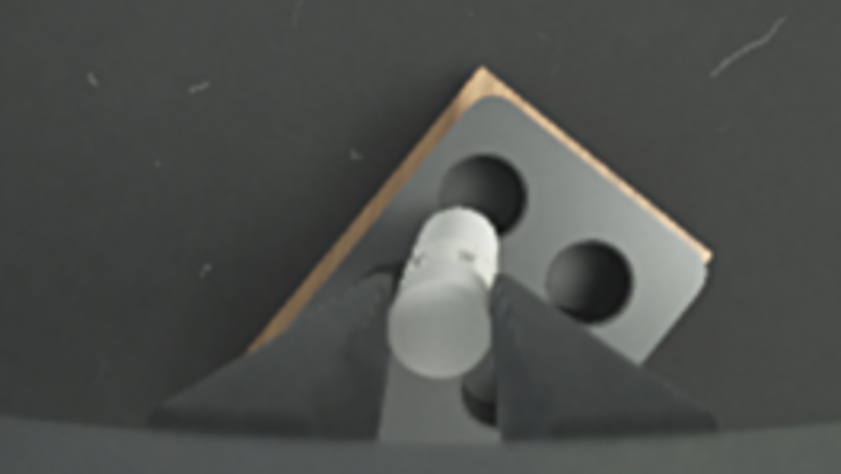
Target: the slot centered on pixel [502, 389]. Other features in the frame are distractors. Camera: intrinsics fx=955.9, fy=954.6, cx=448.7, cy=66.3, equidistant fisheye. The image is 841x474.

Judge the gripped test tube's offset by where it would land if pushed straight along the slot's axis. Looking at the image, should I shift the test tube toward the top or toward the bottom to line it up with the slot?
Shift it toward the bottom of the image.

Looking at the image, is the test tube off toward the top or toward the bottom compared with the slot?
It's off toward the top of the image.

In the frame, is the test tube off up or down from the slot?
up

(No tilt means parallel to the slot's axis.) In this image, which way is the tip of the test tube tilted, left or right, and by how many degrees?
Right, 4 degrees

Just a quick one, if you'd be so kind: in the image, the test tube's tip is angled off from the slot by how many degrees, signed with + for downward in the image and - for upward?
-10°

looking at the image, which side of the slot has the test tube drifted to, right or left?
left
